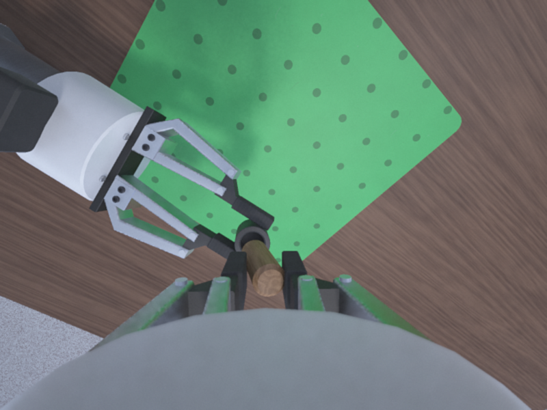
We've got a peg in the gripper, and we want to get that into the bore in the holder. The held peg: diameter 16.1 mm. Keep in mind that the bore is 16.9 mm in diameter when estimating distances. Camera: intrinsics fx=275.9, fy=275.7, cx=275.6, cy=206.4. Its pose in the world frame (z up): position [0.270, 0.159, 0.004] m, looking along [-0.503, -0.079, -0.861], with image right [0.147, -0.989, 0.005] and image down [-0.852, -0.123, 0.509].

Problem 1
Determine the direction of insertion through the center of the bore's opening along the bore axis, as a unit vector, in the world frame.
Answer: [-0.40, 0.04, -0.92]
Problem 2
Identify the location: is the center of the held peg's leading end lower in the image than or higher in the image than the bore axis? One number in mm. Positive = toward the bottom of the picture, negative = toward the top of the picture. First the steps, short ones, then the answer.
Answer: Tip at x=254, y=251, bore at x=252, y=243
Gap along the axis ≈ 24.6 mm
Pushed straight in, it lands at x=253, y=241
Its miss has a component of 2.3 px toward the top of the picture
Scale that way ≈ 1.39 px/mm
Offset = 2.3 / 1.39 = 1.7 mm
So: -1.7
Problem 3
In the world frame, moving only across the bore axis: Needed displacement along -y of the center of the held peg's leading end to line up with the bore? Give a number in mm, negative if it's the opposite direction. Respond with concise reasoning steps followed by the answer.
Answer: Move right ≈ -0.5 mm, along [0.11, -0.99, -0.09]
Move toward the bottom of the picture ≈ 1.6 mm, along [-0.91, -0.13, 0.39]
y: -0.5 × -0.99 + 1.6 × -0.13 = 0.3 mm
So: -0.3
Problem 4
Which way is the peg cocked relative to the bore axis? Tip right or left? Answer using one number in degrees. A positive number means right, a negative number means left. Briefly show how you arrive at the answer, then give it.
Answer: Tip at x=254, y=251
30 mm back along its center line: x=264, y=270
If it were straight, that would be at x=255, y=269
The difference has a component of 8.7 px right
At about 1.98 px/mm, that's 8.7 / 1.98 = 4.4 mm
Its tail end leans asin(4.4 / 30) = 8° that way, so its tip points left
So: -8
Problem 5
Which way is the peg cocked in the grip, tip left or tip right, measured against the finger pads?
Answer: Left
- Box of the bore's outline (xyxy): [240, 232, 264, 255]
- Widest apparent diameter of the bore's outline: 24 px
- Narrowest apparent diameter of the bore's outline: 23 px
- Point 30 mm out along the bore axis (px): x=253, y=257
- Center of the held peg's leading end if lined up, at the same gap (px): x=253, y=254
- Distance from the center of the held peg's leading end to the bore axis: 1.7 mm
